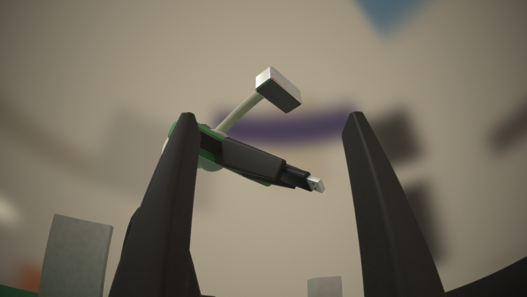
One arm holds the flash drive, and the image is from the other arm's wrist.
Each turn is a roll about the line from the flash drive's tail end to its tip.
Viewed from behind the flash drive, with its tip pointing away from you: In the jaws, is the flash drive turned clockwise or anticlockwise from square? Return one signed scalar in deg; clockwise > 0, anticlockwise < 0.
-28
